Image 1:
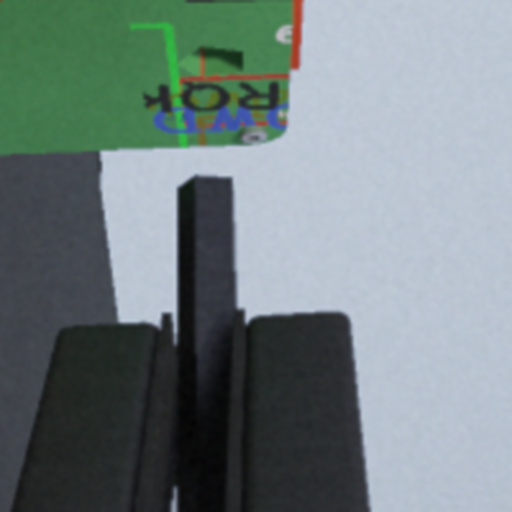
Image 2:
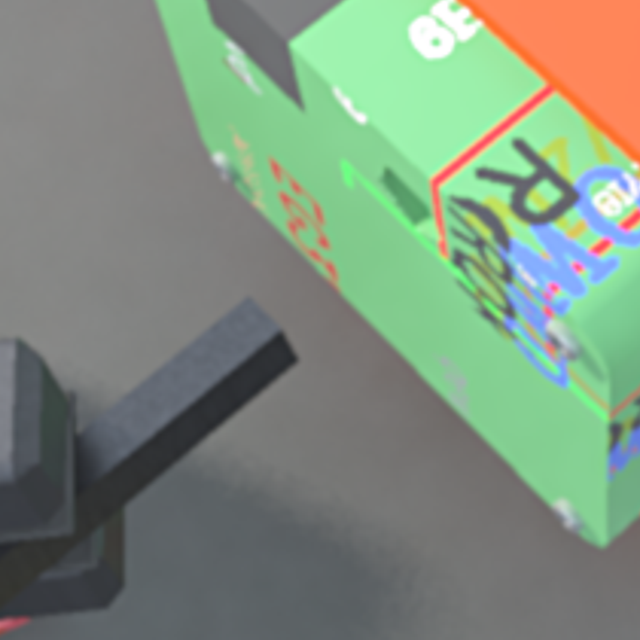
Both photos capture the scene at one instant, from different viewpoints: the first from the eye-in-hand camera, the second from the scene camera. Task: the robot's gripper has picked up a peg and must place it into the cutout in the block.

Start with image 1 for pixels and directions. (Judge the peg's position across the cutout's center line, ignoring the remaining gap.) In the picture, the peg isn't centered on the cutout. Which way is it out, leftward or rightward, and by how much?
Leftward, 1.0 mm

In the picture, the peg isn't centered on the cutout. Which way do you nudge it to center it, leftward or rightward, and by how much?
Rightward, 1.0 mm

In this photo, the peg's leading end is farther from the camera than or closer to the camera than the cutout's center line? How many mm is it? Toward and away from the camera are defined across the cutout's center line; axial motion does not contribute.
farther, 0.4 mm

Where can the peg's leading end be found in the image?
(208, 185)

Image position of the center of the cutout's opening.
(213, 62)

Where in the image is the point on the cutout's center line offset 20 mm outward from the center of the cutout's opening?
(216, 195)

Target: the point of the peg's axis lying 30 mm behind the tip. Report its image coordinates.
(211, 418)

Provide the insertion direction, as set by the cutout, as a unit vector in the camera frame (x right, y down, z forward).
[-0.05, -0.85, 0.52]

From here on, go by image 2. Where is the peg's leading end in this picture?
(271, 328)

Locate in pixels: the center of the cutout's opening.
(409, 204)

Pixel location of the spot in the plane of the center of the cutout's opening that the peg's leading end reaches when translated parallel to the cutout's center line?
(413, 212)

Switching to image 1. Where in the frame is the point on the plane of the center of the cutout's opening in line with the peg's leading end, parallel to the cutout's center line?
(206, 64)

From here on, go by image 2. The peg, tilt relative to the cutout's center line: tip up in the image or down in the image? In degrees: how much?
0°

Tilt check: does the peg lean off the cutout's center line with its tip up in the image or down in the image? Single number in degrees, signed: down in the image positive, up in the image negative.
0

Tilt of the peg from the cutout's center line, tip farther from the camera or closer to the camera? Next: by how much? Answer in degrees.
0°

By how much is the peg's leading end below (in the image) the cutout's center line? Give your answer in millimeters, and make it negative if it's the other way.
+0.8
